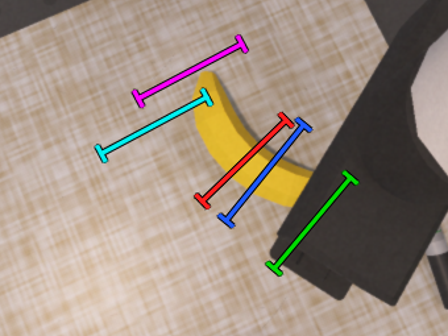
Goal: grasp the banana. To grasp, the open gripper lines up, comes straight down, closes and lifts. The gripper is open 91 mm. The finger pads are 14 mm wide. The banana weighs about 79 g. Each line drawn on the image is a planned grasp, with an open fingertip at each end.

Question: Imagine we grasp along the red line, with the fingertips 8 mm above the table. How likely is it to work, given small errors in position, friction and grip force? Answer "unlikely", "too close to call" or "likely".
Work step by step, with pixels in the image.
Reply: Open fingertips: (202, 201) and (286, 120)
Way in: clear.
The fingers overlap it by 21 mm from their tips.
Width at the pads: 34 mm
Once gripped, the pads press on it about 5° from head-on.
Weight: about 79 g
Center of mass: (251, 153), 8 mm horizontally from the middle of where it's gripped
The pads can hold that.
Answer: likely
